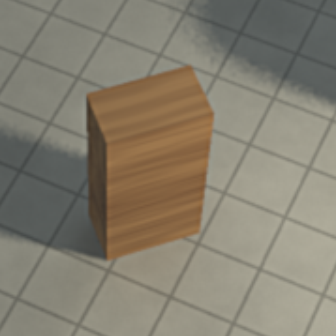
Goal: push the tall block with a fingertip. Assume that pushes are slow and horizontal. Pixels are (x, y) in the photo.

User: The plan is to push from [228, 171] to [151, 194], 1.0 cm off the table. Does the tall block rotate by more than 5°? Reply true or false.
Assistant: true
